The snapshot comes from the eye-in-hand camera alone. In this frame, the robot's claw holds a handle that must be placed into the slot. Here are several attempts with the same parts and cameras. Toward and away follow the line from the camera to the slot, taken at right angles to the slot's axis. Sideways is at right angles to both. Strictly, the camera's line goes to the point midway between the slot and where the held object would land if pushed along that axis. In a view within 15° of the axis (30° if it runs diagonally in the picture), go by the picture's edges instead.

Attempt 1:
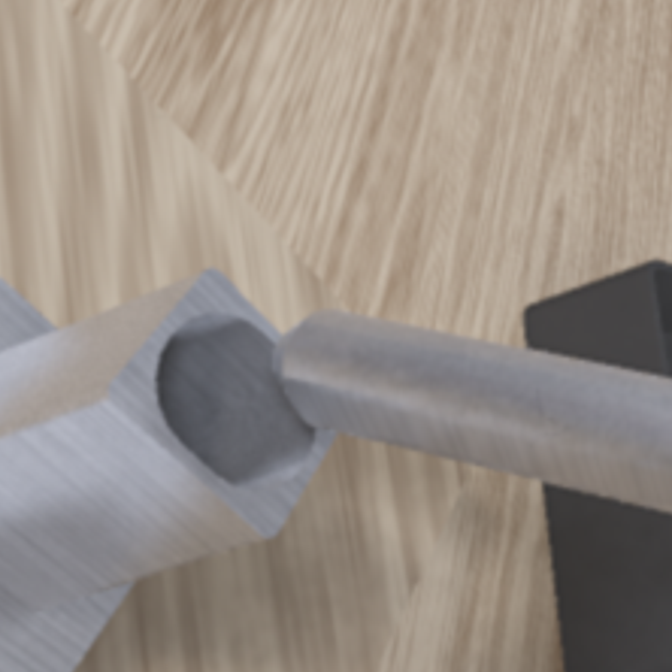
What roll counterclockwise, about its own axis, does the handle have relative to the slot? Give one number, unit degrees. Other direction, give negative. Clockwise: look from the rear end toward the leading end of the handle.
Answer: 0
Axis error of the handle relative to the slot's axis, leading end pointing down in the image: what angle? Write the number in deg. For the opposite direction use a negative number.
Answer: -27
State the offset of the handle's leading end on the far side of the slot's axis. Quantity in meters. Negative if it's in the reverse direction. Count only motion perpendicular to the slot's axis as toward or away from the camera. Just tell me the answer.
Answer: 0.0024
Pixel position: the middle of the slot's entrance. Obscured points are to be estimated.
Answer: (240, 400)

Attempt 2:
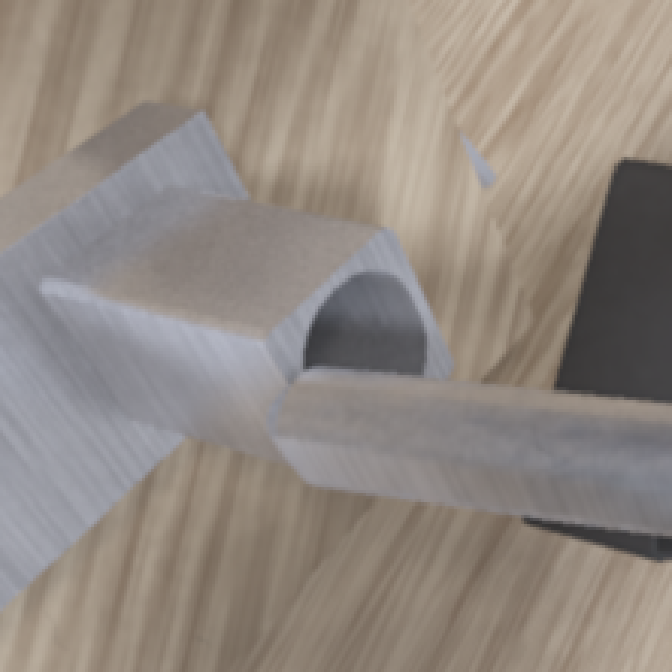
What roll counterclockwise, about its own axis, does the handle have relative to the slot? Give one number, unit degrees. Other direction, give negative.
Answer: 0
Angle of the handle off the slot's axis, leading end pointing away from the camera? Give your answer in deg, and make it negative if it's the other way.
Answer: -3
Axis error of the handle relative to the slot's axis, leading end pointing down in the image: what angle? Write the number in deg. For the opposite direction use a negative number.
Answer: 7
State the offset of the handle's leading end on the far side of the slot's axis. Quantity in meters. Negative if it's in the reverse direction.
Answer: -0.0091
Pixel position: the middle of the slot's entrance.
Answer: (368, 354)

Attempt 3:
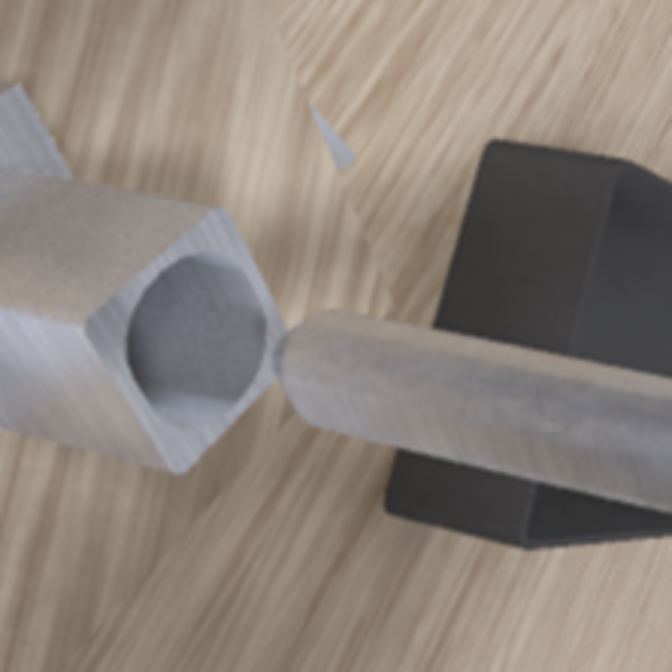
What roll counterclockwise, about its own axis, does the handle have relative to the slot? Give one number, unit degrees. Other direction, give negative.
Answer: 0
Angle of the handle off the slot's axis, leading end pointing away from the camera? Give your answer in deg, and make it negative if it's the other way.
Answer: 0
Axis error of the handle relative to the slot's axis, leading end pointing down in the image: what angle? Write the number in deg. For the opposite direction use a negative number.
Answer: 0
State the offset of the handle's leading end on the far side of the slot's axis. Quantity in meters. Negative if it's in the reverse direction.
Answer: 0.0000
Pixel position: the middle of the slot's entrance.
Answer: (200, 340)
